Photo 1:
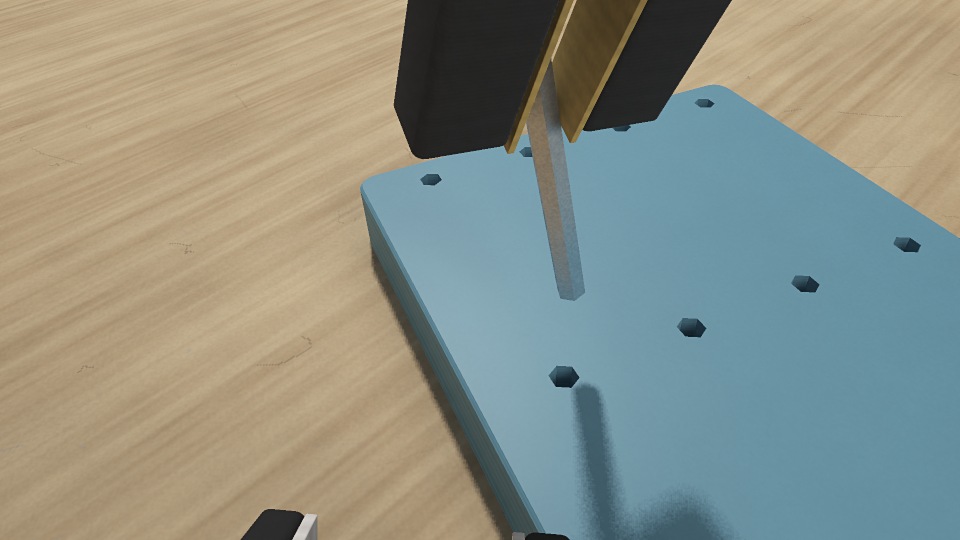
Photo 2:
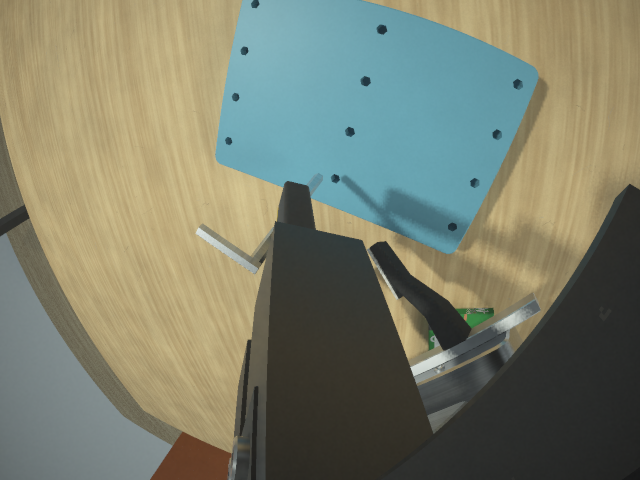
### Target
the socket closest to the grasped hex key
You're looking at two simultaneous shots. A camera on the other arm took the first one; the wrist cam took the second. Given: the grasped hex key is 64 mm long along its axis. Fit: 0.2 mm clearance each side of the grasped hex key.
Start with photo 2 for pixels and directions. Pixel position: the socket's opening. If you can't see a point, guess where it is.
[335, 178]
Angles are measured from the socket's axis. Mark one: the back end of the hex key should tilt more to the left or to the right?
right
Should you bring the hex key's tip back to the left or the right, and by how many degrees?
The left, 3°
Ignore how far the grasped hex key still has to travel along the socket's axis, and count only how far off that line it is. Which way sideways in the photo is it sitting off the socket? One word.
left
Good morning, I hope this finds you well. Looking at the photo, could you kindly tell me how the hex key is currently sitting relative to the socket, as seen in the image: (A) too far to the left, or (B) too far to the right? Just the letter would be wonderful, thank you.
A
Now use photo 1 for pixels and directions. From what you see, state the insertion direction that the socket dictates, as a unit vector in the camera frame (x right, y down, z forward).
[0.04, 0.74, 0.67]
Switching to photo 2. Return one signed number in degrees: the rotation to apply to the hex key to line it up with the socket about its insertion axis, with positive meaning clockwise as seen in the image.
-15
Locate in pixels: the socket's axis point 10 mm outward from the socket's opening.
[329, 185]
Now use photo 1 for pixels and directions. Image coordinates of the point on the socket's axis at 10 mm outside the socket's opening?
[566, 336]
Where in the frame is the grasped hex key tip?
[571, 291]
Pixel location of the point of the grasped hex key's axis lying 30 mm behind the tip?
[546, 139]
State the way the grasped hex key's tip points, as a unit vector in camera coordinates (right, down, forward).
[0.20, 0.68, 0.70]
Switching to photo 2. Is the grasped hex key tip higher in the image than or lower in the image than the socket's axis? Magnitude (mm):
Higher, 5 mm
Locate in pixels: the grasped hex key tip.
[319, 177]
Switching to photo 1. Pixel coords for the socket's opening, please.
[564, 376]
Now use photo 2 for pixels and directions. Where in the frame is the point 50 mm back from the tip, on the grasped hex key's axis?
[268, 243]
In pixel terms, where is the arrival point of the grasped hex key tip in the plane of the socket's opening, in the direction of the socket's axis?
[327, 168]
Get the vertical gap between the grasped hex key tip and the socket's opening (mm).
14 mm
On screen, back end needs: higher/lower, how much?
Higher, 10°
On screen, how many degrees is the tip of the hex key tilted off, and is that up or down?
10°, up
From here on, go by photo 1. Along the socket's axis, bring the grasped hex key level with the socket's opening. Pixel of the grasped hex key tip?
[567, 347]
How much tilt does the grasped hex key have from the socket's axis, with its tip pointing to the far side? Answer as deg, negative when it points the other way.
5
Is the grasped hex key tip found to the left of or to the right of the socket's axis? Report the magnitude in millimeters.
0 mm
